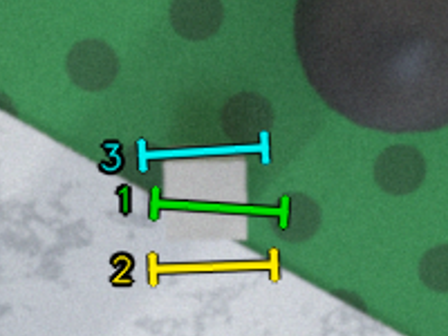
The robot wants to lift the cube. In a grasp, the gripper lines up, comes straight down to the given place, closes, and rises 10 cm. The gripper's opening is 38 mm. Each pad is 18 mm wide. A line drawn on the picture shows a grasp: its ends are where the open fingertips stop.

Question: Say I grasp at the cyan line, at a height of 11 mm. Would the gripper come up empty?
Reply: No.
